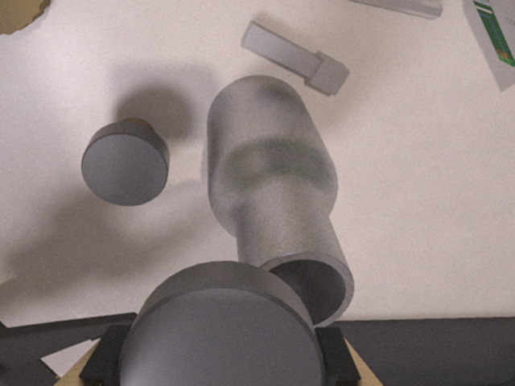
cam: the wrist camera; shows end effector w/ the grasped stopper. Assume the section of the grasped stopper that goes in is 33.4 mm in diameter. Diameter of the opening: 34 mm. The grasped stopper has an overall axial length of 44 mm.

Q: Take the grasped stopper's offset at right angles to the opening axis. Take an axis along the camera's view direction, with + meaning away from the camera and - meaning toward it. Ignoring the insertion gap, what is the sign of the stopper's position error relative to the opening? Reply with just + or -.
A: -
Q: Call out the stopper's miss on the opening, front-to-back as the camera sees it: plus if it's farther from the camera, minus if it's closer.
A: -15.0 mm
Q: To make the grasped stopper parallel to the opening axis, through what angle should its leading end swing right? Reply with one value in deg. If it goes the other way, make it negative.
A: -1
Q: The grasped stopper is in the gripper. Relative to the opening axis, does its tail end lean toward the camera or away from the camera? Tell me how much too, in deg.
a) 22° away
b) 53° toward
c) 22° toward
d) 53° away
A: c
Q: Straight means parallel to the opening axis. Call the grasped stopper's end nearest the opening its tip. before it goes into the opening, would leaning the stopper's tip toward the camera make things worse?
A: no
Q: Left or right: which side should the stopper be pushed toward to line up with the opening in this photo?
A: right
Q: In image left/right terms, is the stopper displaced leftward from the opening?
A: Yes
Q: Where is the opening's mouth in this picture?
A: [298, 296]
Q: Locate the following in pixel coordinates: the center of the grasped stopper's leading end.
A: [227, 300]
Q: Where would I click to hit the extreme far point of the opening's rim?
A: [302, 328]
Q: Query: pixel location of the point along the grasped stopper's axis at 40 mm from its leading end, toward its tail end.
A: [222, 372]
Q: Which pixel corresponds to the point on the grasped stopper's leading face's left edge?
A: [186, 306]
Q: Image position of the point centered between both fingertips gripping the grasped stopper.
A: [224, 347]
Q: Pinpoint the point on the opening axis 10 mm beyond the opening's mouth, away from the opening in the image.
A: [303, 317]
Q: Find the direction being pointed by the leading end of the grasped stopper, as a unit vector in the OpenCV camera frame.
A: [-0.01, -0.18, 0.98]
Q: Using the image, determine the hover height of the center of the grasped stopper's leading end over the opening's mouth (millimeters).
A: 11.8 mm
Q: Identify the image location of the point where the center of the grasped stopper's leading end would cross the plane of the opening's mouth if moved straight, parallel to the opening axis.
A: [226, 275]
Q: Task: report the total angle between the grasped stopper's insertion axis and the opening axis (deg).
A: 22°
